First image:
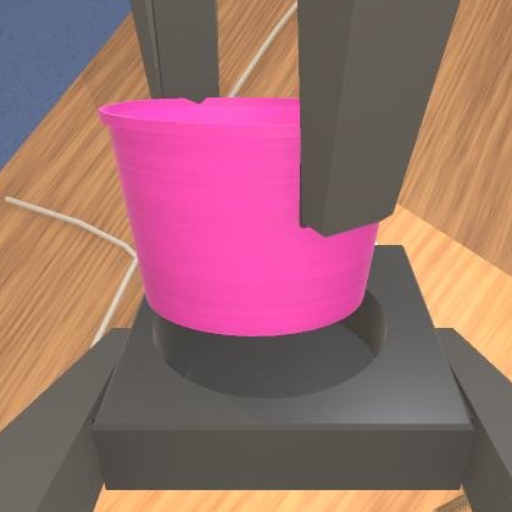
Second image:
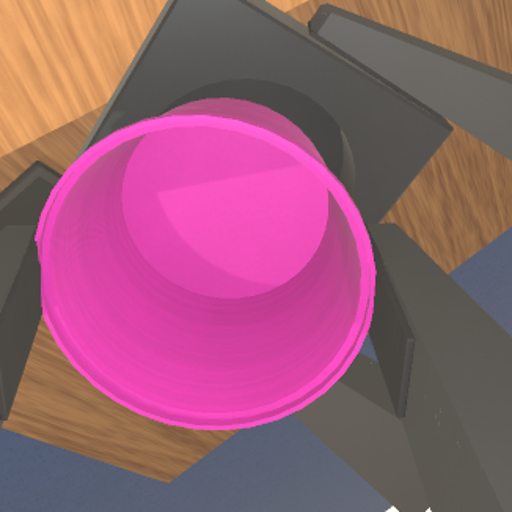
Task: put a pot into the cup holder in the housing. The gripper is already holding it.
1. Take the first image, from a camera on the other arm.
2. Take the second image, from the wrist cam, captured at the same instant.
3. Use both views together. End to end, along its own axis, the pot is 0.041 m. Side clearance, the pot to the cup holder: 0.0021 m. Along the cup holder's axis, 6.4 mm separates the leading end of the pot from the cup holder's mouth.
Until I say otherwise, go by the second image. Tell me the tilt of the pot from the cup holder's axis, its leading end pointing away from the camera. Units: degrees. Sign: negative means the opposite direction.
7
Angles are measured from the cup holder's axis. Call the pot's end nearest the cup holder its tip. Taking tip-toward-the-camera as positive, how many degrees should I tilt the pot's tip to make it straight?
7 degrees
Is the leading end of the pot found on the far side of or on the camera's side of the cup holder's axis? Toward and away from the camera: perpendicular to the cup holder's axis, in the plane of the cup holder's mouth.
Far side
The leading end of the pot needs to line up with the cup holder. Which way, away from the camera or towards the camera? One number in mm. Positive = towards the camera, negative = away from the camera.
0.6
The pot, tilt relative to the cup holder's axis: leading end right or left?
Right
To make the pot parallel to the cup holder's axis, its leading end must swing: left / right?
Left
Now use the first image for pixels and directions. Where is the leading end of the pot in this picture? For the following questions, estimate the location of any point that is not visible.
[255, 287]
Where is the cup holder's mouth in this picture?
[270, 317]
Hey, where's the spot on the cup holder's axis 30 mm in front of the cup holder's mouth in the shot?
[268, 201]
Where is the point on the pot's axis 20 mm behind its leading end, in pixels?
[255, 204]
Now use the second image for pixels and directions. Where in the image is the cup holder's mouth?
[242, 187]
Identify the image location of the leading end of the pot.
[223, 203]
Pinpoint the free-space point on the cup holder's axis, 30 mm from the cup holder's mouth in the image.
[250, 250]
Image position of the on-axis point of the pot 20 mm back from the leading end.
[213, 237]
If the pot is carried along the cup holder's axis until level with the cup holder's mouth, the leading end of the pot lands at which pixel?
[223, 191]
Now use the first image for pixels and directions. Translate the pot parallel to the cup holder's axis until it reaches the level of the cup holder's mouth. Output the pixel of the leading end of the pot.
[256, 309]
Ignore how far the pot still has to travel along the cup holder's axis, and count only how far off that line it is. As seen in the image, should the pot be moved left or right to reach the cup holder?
Right
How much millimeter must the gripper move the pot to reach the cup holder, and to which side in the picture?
3.3 mm to the right
